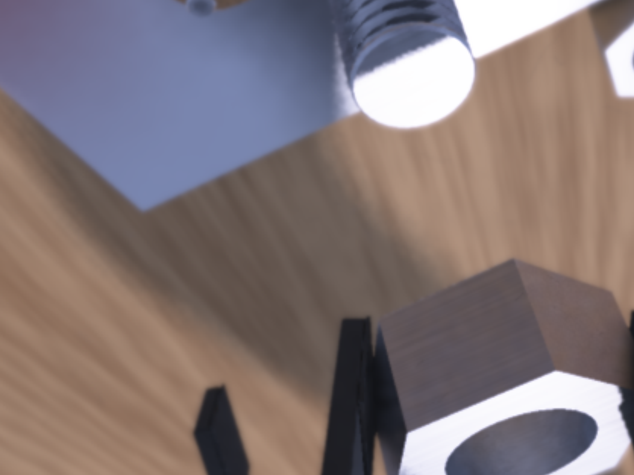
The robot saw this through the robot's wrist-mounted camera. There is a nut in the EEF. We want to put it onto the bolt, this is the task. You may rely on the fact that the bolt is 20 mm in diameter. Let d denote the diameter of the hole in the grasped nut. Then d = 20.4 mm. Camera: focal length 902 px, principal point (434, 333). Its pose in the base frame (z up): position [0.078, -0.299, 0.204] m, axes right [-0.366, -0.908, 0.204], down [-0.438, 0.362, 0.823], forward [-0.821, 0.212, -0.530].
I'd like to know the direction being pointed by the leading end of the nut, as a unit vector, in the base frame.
[-0.01, 0.04, -1.00]
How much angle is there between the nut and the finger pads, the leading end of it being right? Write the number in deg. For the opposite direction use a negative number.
-12
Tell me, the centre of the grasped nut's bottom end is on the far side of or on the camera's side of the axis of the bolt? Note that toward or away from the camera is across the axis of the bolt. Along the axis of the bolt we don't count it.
far side
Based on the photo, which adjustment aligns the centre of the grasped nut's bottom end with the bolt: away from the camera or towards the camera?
towards
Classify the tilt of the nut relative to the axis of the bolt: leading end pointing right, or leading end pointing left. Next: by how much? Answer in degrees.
left, 2°
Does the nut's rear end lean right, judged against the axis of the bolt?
yes
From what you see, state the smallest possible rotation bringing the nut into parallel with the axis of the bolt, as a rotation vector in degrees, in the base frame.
[-2, -1, 0]
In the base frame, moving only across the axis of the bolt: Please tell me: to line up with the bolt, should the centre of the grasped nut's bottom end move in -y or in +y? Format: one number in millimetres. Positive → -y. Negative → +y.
3
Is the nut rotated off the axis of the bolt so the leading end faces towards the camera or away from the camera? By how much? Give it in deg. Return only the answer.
away, 1°
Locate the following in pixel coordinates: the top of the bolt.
(414, 81)
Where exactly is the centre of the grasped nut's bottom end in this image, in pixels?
(486, 343)
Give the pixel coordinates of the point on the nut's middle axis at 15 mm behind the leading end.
(517, 437)
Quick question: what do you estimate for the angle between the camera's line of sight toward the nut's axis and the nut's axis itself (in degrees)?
58°
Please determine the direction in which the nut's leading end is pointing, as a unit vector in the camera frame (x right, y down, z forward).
[-0.24, -0.80, 0.55]
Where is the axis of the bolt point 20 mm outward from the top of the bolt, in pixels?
(442, 179)
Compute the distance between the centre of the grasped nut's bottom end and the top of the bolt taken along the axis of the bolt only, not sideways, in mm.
39 mm
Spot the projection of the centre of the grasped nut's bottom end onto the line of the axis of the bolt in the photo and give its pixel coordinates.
(474, 291)
